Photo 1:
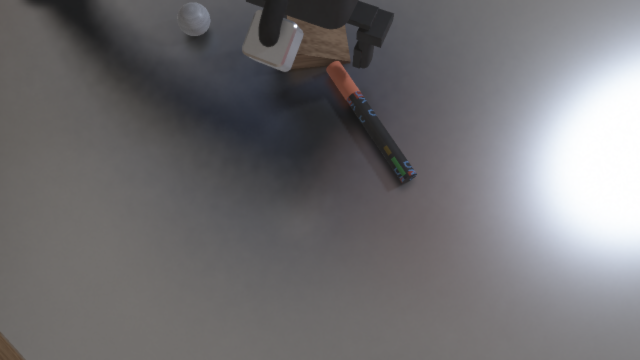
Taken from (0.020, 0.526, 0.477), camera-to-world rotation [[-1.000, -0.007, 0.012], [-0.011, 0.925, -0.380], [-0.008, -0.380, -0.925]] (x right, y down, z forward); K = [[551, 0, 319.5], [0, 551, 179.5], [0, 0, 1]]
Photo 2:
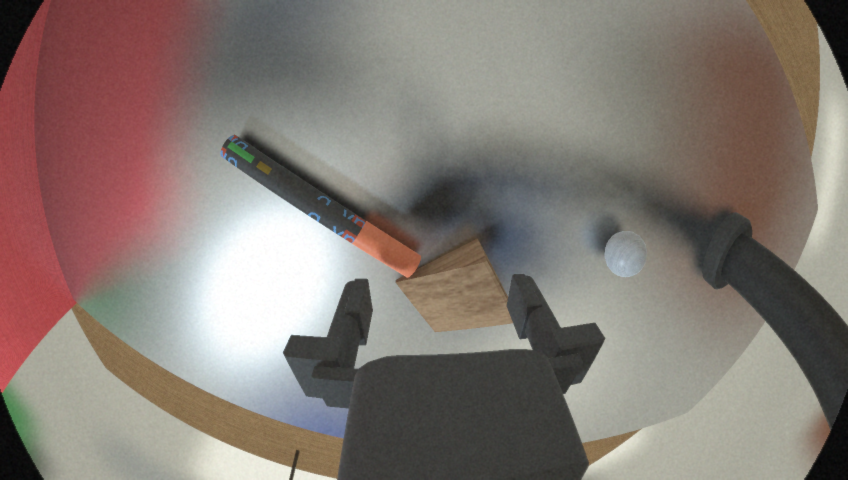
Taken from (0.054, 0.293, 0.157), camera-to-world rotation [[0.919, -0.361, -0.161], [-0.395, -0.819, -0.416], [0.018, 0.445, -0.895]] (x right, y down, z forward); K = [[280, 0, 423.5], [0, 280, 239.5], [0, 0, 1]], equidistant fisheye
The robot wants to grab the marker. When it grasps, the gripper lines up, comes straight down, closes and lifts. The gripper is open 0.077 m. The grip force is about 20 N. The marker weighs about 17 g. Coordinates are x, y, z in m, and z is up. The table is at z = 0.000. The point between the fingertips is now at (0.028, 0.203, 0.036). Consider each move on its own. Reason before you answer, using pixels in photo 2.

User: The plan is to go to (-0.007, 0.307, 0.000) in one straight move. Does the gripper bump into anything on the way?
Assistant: Path of the gripper's tip: (441, 294) to (312, 137)
Height above the table: 0.036 m to 0.000 m
After 0.025 m, a finger hits the wedge at (492, 273).
Answer: Yes.

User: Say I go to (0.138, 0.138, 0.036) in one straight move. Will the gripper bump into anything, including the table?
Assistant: Path of the gripper's tip: (441, 294) to (618, 301)
Height above the table: 0.036 m to 0.036 m
Nothing is in the way.
Answer: No
